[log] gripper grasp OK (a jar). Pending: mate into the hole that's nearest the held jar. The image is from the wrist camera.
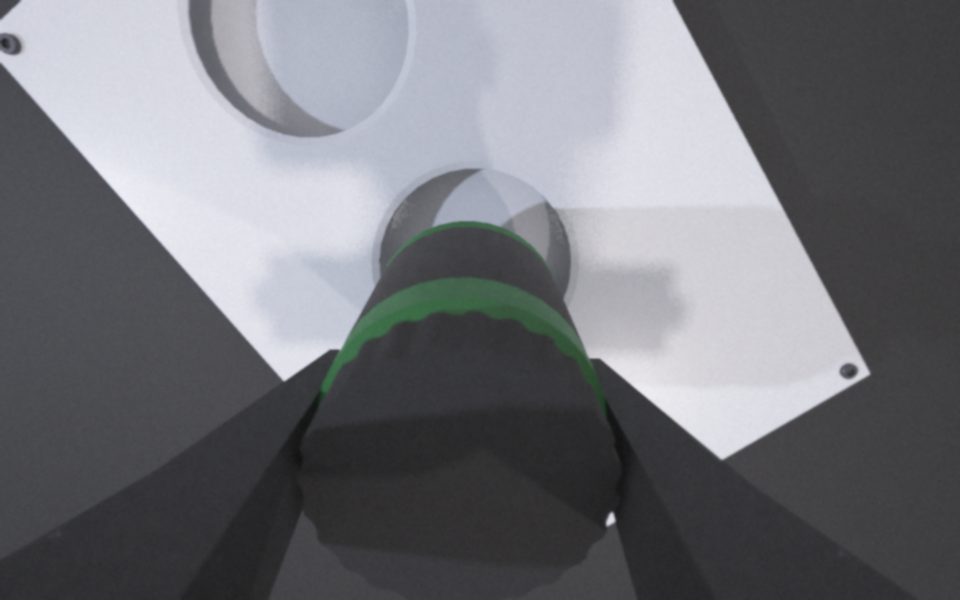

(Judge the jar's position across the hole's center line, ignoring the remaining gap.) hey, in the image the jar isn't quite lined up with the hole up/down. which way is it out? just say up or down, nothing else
down
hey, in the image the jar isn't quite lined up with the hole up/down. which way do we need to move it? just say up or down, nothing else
up
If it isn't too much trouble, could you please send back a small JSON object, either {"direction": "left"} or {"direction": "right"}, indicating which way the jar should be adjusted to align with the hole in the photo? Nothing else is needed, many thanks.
{"direction": "right"}
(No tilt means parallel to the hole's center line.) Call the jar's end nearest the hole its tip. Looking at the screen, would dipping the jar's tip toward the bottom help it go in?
Yes
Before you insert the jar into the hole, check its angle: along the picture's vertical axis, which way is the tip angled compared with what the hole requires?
Up
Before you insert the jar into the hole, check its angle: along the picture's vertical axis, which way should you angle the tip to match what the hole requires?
Down
